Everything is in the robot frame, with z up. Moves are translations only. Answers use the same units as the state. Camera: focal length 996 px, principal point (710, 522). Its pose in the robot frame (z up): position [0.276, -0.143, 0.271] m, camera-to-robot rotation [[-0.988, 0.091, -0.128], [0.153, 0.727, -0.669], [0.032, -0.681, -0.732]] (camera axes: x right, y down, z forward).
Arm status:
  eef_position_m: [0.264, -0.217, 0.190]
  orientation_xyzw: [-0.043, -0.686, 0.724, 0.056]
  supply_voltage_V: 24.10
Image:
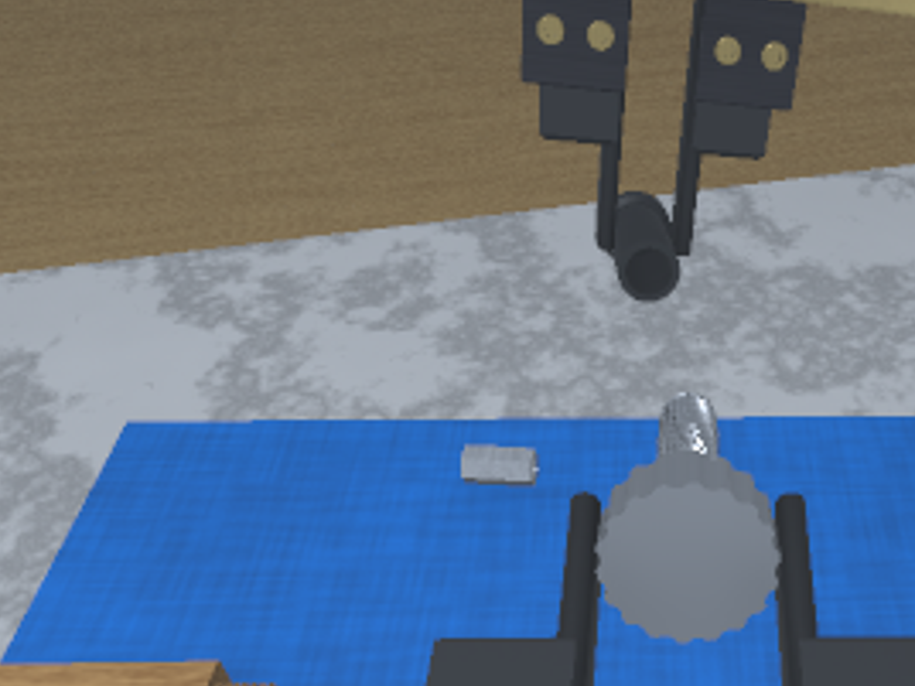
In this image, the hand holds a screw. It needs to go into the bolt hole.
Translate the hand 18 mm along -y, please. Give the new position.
[0.264, -0.235, 0.190]
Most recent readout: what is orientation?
[-0.043, -0.686, 0.724, 0.056]
